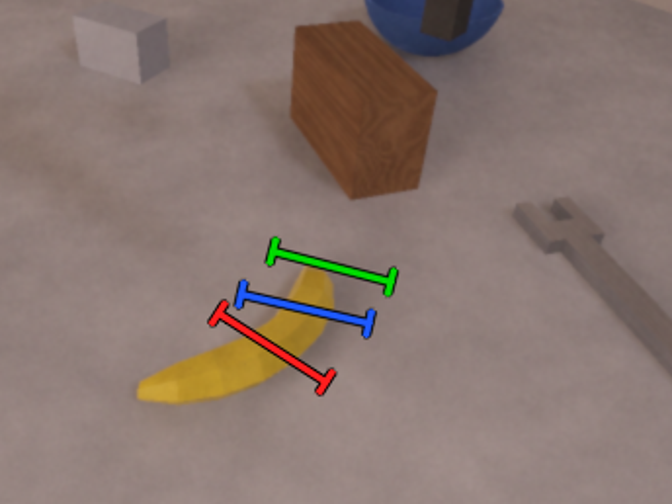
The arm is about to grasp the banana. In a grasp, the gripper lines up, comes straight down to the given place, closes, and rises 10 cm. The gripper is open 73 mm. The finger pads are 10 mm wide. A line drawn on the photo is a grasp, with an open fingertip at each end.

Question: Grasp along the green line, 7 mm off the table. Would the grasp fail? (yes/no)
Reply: yes
